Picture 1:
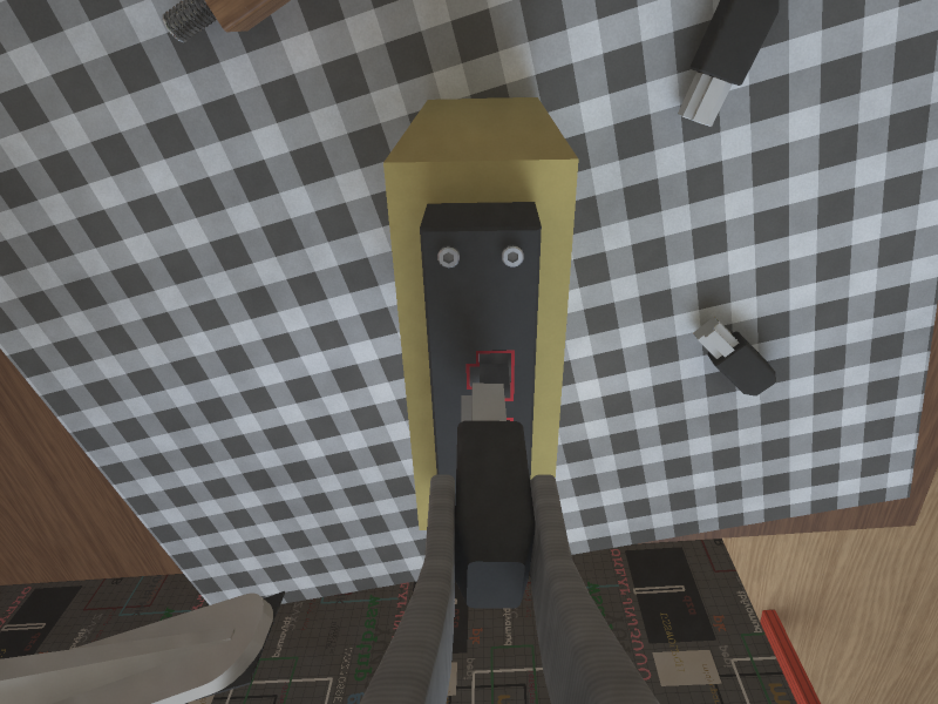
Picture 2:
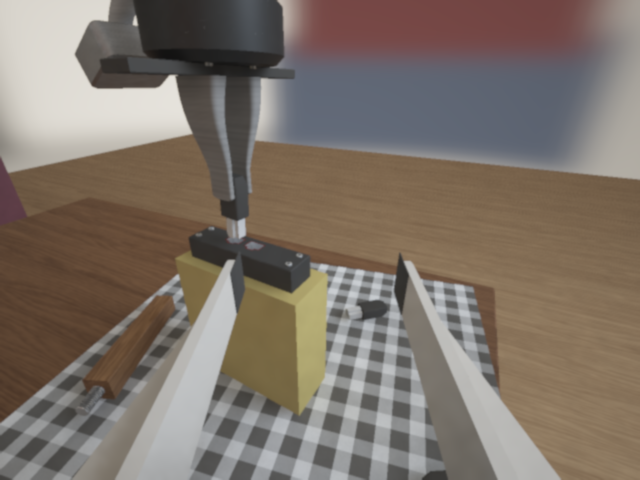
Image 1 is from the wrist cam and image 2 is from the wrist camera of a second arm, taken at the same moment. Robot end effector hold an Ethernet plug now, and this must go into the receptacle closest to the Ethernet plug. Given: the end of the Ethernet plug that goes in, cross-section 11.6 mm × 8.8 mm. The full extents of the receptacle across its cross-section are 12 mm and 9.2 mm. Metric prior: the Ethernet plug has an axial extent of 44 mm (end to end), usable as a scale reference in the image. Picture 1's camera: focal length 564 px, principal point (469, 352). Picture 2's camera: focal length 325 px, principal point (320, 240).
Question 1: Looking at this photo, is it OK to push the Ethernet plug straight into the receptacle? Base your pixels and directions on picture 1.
No. Tilt the Ethernet plug's back end 2 degrees toward the camera, pivoting on its tip. Roll it 3 degrees counterclockwise, as seen from its back end. Shift the Ethernet plug 2 mm right and 3 mm toward the camera. Then guide it straight in.
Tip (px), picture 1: (486, 404)
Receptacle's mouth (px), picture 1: (495, 376)
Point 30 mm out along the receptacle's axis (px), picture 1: (497, 469)
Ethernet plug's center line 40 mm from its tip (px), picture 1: (493, 562)
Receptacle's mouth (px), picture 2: (235, 239)
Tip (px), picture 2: (236, 234)
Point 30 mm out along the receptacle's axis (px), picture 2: (230, 201)
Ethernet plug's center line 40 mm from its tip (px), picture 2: (232, 181)
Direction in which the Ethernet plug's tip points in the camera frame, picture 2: [-0.06, 0.89, 0.46]
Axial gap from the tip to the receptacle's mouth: 6 mm
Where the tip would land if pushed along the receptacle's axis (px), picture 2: (237, 241)
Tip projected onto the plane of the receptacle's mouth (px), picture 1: (486, 389)
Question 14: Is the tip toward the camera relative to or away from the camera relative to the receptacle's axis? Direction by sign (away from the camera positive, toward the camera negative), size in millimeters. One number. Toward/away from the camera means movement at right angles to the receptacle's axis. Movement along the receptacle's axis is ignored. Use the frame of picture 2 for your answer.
-4
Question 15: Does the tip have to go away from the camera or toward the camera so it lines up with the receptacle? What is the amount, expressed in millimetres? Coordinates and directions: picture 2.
Away, 4 mm
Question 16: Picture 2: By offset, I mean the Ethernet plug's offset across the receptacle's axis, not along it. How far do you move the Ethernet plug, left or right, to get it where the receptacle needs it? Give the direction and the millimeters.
1 mm left
